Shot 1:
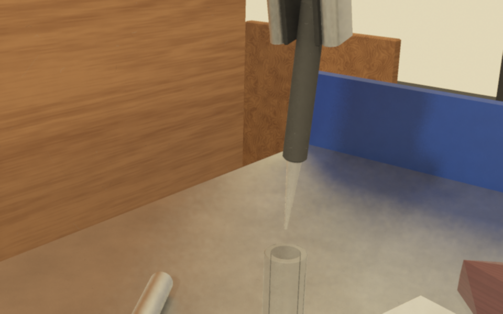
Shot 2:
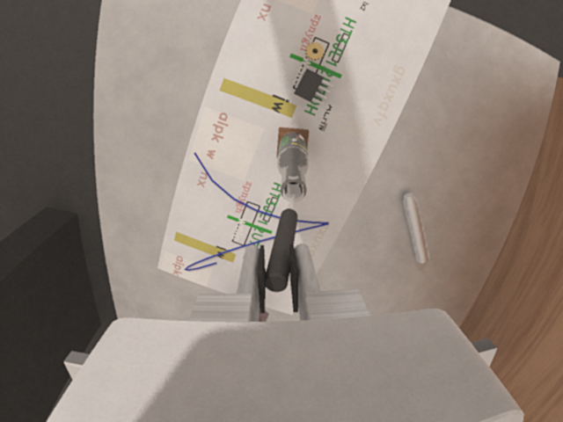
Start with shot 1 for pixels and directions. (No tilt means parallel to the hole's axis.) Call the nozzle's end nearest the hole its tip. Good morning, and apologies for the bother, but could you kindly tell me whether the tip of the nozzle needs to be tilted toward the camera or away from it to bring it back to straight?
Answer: Toward
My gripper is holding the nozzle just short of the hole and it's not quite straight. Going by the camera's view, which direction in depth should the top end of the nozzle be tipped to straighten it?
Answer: Away from the camera
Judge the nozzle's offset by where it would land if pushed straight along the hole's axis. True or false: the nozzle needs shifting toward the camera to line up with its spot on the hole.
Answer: False
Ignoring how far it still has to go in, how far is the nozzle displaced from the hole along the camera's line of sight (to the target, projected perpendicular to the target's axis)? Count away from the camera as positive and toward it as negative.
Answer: -1.3 mm
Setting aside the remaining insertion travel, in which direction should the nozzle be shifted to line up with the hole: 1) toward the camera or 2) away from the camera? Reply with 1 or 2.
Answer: 2
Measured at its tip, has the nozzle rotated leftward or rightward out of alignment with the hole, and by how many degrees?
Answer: Leftward, 4.2°
